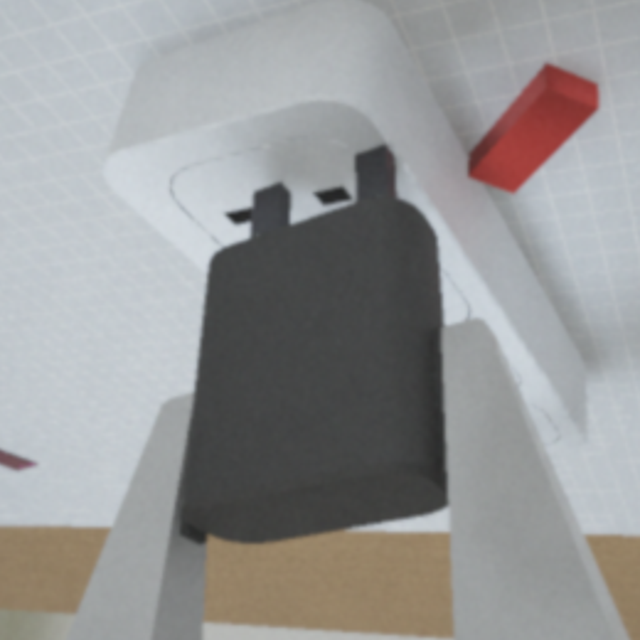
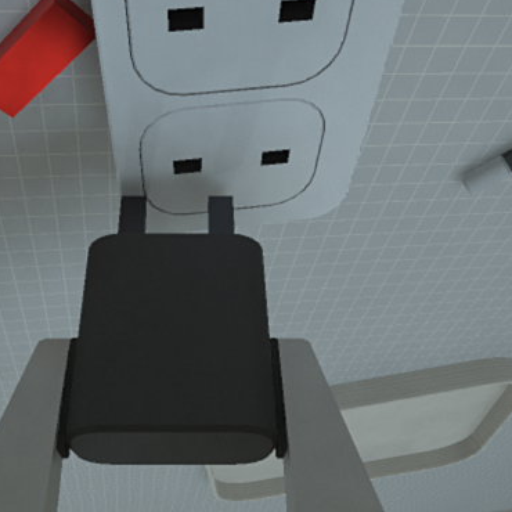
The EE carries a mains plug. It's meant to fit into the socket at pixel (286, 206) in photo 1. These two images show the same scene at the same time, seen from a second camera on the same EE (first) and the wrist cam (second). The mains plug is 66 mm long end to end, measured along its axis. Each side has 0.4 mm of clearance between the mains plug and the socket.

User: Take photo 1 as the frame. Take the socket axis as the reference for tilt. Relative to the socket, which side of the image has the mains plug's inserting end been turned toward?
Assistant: Left
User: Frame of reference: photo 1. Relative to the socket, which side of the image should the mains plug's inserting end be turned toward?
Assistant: Right
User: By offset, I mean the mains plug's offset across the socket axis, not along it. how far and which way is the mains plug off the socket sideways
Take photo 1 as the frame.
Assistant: 6 mm right
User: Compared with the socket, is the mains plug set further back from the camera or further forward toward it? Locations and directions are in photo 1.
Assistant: Further forward
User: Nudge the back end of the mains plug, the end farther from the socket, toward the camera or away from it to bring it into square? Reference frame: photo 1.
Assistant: Away from it
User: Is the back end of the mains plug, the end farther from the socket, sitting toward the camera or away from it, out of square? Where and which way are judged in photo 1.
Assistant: Toward the camera
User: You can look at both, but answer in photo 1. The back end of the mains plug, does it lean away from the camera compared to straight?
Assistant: No
